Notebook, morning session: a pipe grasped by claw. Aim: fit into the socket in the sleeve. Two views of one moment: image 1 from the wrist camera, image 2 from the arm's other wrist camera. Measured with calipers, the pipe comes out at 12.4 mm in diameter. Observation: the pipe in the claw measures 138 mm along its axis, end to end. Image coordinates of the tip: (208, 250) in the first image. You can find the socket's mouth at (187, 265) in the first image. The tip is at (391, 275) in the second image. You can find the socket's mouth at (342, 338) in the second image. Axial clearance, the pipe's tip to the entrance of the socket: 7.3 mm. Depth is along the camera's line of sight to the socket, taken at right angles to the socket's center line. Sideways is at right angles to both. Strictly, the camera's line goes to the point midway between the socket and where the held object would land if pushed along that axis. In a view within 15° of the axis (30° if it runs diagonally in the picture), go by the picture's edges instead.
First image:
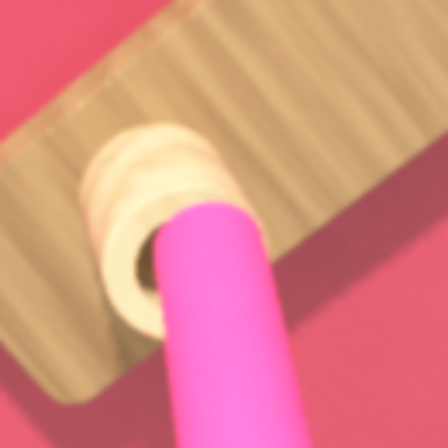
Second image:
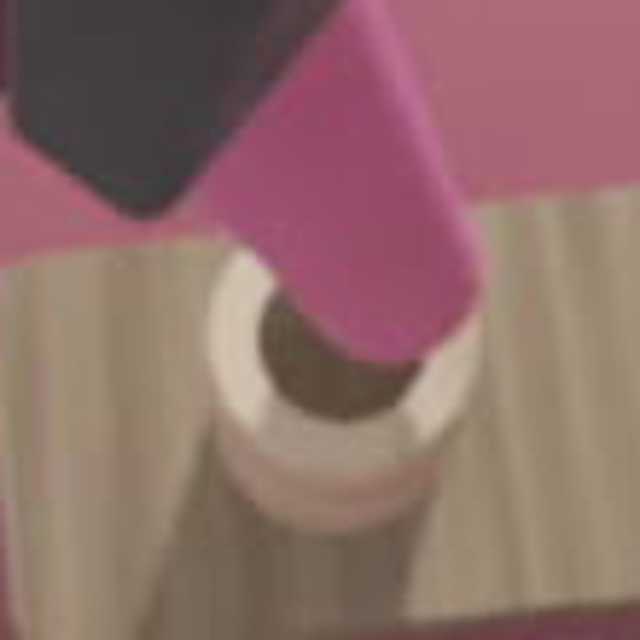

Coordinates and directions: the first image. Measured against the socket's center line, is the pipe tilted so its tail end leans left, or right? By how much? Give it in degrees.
7 deg left

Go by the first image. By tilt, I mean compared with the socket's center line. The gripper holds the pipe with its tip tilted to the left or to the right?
The tip is tilted to the right.

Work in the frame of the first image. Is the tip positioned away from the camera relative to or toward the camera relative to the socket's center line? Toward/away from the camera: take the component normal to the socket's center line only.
Toward

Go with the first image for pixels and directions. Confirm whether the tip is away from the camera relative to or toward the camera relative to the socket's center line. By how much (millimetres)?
3.1 mm toward

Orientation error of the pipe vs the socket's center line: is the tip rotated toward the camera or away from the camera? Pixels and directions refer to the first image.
Toward

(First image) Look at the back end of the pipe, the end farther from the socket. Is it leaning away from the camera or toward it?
Away

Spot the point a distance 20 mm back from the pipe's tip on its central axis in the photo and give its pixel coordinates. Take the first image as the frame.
(223, 334)

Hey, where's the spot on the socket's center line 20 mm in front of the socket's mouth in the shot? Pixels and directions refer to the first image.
(214, 322)

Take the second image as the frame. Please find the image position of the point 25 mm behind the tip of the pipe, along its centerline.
(351, 212)

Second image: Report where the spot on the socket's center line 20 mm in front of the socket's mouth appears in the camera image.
(350, 271)

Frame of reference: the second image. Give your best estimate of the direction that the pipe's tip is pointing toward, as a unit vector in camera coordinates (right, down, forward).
[0.23, 0.10, 0.97]

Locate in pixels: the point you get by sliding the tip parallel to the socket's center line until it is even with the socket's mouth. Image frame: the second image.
(387, 299)

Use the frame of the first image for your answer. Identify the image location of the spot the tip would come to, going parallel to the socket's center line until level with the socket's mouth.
(198, 231)

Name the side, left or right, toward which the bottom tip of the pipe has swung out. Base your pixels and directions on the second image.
right

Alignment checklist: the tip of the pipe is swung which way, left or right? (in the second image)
right
